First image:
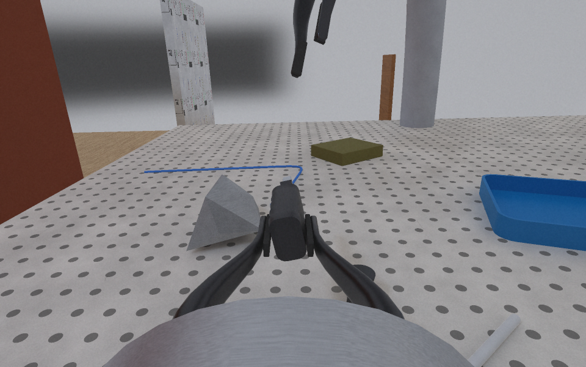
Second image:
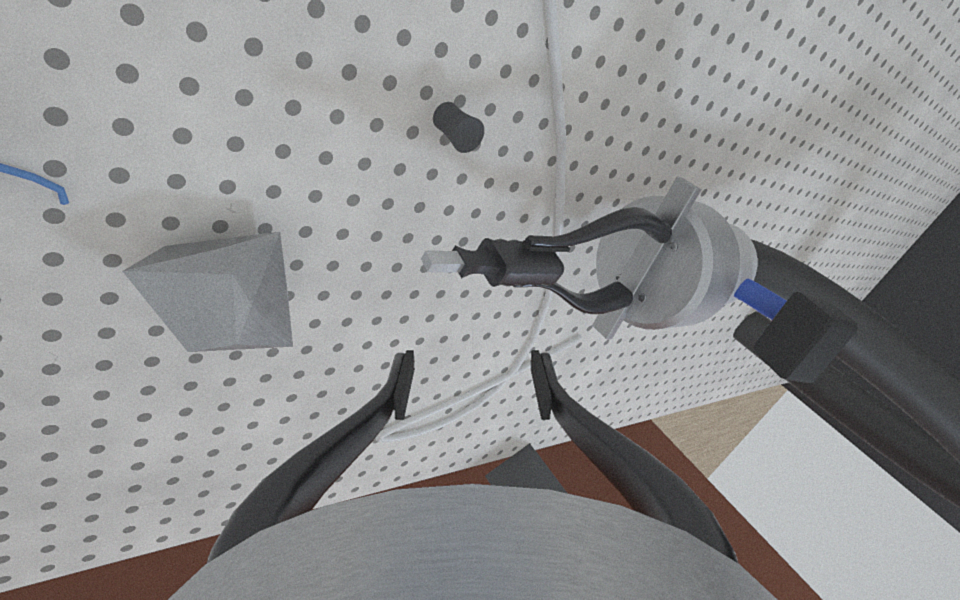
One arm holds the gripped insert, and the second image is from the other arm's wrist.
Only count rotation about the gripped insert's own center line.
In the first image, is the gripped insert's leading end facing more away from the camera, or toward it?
Away
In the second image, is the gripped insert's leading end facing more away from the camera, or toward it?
Toward
